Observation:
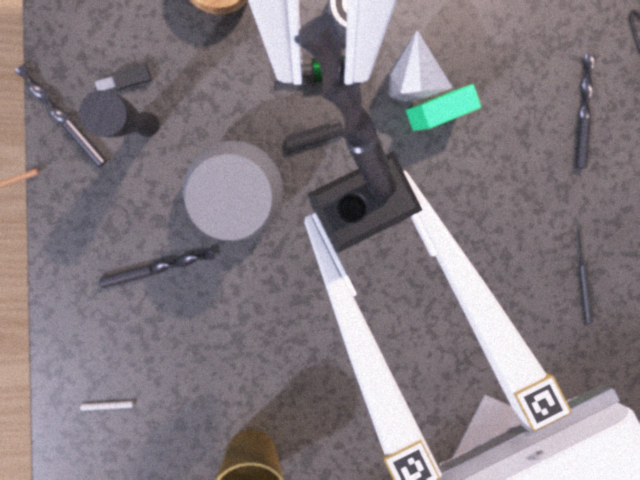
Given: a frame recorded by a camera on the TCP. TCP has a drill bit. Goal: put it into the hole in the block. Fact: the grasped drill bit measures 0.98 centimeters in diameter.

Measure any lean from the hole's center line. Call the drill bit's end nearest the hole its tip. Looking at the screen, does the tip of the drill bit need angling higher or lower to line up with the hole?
Higher

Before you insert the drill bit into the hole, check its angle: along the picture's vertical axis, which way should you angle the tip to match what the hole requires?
Up

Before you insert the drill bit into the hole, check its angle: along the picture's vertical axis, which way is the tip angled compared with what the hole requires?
Down

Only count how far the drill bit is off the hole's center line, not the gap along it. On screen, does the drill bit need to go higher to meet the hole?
No

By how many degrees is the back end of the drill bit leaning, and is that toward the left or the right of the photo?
14°, toward the left.

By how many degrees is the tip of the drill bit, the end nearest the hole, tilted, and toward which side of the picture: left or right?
14° to the right

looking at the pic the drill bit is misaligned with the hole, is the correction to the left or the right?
to the left

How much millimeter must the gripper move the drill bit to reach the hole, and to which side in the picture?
11.1 mm to the left
